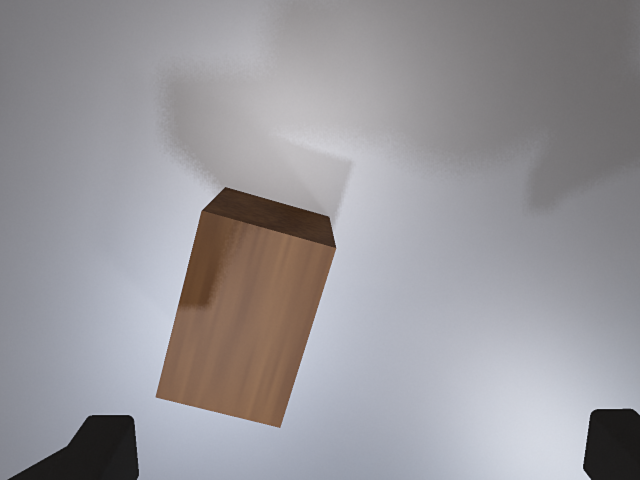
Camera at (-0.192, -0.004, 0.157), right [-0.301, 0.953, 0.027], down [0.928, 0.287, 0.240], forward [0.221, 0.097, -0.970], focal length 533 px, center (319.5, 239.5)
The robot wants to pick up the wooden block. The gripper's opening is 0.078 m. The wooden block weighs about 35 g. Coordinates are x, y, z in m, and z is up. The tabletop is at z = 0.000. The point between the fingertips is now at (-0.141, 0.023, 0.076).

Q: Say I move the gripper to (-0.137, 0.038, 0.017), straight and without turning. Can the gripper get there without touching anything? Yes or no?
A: No

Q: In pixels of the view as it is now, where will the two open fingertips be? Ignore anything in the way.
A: (251, 343) and (523, 341)

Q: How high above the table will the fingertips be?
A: 0.017 m
